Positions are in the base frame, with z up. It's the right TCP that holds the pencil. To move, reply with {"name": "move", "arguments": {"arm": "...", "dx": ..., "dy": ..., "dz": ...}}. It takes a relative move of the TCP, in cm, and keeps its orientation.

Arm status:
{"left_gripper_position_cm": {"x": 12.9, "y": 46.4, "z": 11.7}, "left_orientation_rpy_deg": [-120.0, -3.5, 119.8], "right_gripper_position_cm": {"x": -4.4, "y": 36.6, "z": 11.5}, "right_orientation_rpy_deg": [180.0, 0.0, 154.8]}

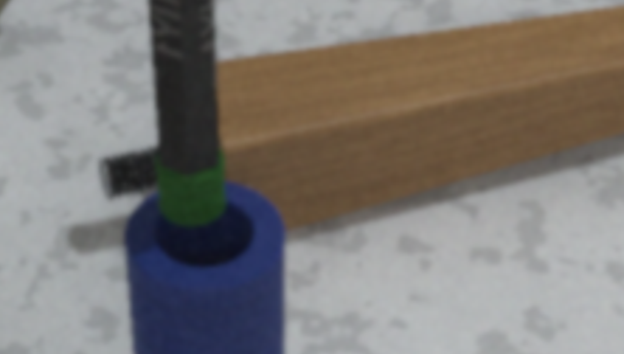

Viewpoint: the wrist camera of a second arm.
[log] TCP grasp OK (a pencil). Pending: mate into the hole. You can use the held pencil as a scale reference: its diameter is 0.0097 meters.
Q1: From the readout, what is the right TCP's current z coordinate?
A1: 11.5
